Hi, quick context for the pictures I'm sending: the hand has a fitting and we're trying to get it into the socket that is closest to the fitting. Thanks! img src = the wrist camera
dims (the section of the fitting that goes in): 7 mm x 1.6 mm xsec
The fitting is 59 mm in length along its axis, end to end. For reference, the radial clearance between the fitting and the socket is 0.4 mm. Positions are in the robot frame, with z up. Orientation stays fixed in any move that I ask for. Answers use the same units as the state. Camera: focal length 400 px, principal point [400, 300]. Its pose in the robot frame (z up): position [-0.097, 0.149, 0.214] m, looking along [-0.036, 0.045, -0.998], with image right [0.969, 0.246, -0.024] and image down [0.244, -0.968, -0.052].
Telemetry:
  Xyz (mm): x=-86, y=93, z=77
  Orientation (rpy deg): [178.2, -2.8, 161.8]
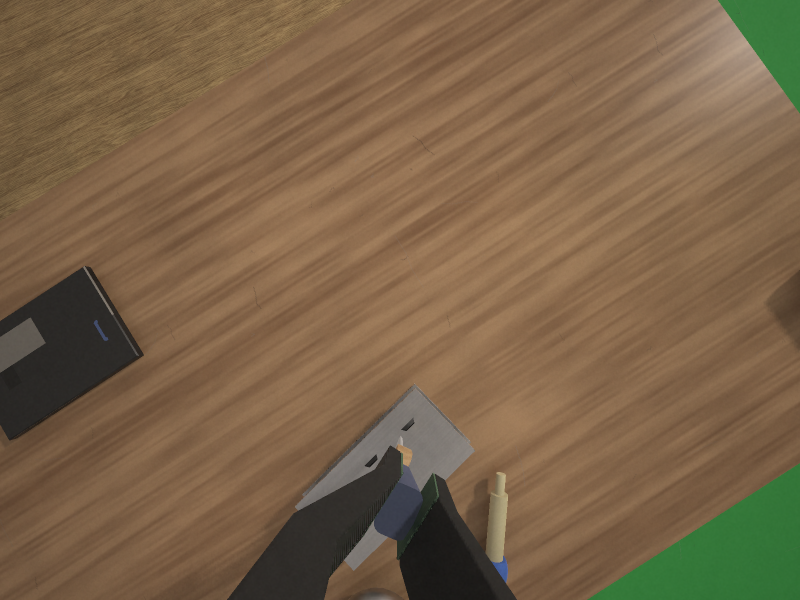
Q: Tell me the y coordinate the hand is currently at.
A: 93
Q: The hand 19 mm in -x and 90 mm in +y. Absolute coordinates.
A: x=-105, y=183, z=77
